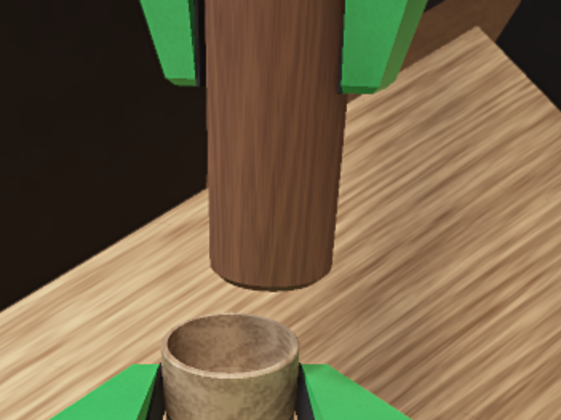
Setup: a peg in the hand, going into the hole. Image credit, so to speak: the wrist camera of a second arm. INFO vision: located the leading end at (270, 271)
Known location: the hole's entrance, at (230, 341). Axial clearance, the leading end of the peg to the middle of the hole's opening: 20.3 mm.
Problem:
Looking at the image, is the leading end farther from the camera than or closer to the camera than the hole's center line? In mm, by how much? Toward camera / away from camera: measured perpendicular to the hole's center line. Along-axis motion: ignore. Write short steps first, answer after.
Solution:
Leading end at (270, 271), hole at (230, 341)
Gap along the axis ≈ 20.3 mm
Pushed straight in, it lands at (267, 349)
Its miss has a component of 7.5 px closer to the camera
Scale that way ≈ 1.88 px/mm
Offset = 7.5 / 1.88 = 4.0 mm
Answer: Closer, 4.0 mm

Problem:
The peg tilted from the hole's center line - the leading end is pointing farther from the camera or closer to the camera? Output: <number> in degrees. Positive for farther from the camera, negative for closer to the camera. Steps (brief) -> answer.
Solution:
If it were straight, the peg would be seen about 69° from end-on
It's seen about 69° from end-on
Its rear end leans 69 - 69 = 0°
Answer: 0

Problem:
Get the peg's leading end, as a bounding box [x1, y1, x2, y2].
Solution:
[219, 254, 322, 291]

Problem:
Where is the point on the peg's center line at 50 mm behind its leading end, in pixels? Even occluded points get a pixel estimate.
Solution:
(279, 16)
